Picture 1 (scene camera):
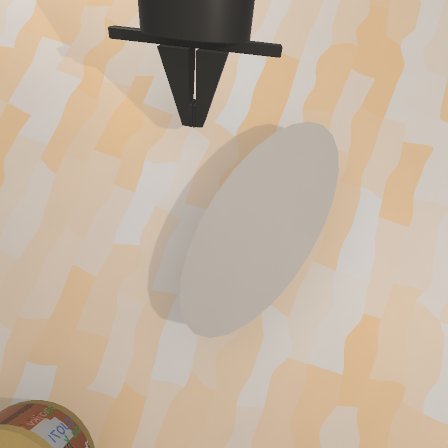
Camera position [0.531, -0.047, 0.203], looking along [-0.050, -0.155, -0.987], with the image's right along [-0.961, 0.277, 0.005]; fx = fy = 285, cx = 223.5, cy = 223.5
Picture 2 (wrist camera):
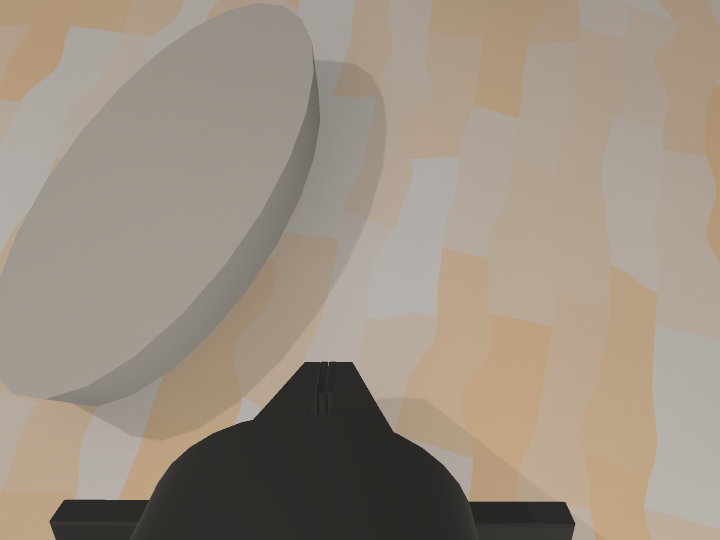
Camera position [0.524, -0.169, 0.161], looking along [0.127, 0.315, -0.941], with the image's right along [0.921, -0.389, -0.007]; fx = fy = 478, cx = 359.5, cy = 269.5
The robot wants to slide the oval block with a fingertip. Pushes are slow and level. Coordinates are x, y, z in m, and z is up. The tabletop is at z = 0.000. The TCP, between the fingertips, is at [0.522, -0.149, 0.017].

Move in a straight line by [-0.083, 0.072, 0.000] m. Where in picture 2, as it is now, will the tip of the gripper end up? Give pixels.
[5, 273]

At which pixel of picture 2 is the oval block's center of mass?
[183, 190]

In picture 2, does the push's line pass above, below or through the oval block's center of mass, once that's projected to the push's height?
Below it

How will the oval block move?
It slides, and turns clockwise by about 40° (seen from above).

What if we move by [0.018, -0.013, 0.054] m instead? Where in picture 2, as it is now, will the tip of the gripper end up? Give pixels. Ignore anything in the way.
[427, 374]

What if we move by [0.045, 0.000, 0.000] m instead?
[465, 323]

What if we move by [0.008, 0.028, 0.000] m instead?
[320, 287]

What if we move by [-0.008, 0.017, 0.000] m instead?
[283, 338]
